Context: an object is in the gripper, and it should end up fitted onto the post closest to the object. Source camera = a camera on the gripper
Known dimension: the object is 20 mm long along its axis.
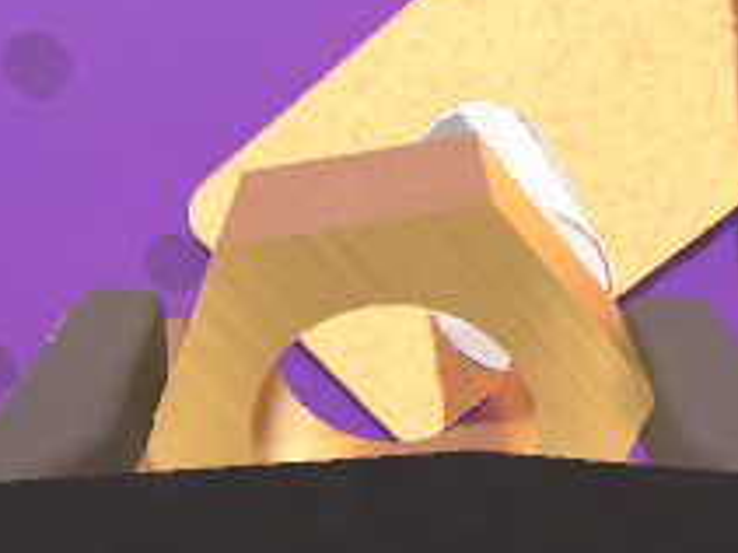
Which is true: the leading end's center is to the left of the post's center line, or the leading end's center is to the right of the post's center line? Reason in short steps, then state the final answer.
Leading end at [392, 335], post at [522, 295]
Gap along the axis ≈ 32.2 mm
Pushed straight on, it lands at [383, 226]
Its miss has a component of 120.4 px left
Scale that way ≈ 7.99 px/mm
Offset = 120.4 / 7.99 = 15.1 mm
Answer: Left
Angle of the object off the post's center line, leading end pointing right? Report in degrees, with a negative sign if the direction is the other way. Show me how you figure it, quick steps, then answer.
Leading end at [392, 335]
20 mm back along its center line: [393, 434]
If it were straight, that would be at [401, 434]
The difference has a component of 7.1 px left
At about 11.8 px/mm, that's 7.1 / 11.8 = 0.6 mm
Its rear end leans asin(0.6 / 20) = 2° that way, so its leading end points right
Answer: 2
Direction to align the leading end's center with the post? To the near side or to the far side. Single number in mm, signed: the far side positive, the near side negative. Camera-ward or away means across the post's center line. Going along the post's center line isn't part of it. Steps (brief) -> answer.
Leading end at [392, 335], post at [522, 295]
Gap along the axis ≈ 32.2 mm
Pushed straight on, it lands at [383, 226]
Its miss has a component of 97.7 px to the near side
Scale that way ≈ 7.41 px/mm
Offset = 97.7 / 7.41 = 13.2 mm
Answer: 13.2
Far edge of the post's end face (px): [537, 369]
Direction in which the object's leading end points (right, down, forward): [-0.01, -0.38, 0.92]
